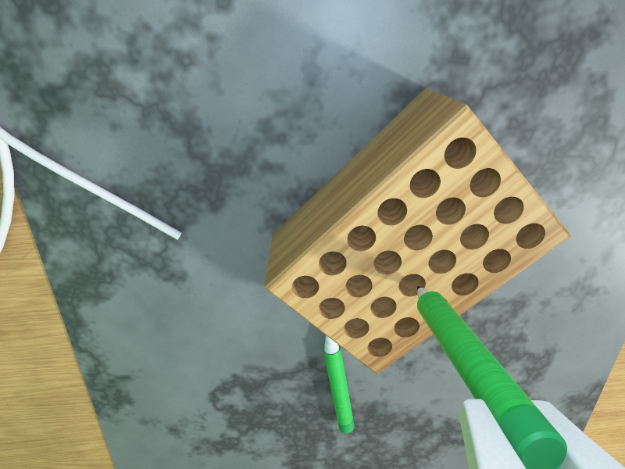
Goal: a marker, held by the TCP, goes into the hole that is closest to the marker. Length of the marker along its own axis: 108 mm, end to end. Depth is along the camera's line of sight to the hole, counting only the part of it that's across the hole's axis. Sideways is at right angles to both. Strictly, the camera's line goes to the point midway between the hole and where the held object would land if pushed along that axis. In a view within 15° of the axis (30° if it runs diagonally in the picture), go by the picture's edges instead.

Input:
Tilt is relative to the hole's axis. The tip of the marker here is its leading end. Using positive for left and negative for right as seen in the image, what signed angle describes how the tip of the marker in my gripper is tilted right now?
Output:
5°
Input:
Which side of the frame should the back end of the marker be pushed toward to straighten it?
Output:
Left
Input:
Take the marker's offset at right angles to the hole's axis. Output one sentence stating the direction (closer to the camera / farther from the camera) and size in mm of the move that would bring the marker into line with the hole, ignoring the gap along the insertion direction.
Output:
Move it 2.3 mm closer to the camera.
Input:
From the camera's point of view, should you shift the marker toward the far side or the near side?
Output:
The near side
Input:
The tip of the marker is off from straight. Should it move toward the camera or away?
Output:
toward
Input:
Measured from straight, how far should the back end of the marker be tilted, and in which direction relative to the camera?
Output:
10°, away from the camera
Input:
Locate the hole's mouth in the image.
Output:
(412, 285)
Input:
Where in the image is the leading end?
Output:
(418, 287)
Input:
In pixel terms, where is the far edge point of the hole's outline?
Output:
(416, 295)
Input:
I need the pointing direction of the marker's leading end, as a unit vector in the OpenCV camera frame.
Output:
[-0.02, -0.25, 0.97]
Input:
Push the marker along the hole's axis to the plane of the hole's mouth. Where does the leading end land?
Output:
(418, 286)
